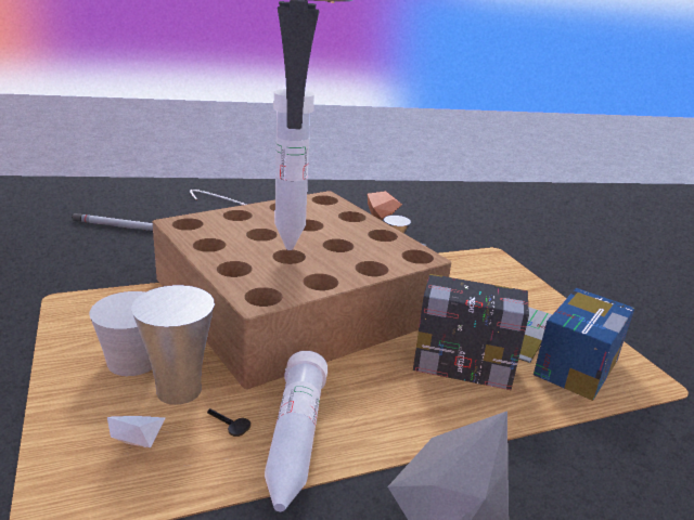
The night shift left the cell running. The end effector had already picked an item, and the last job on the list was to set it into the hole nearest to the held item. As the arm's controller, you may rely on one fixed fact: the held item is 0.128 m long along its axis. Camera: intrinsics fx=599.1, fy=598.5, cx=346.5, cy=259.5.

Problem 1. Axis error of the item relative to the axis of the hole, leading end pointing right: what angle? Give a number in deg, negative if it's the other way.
0
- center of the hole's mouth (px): [289, 256]
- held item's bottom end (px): [289, 248]
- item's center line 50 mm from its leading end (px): [291, 192]
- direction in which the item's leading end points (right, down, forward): [-0.07, 0.90, 0.44]
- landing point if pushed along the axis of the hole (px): [289, 256]
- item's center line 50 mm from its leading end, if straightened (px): [291, 192]
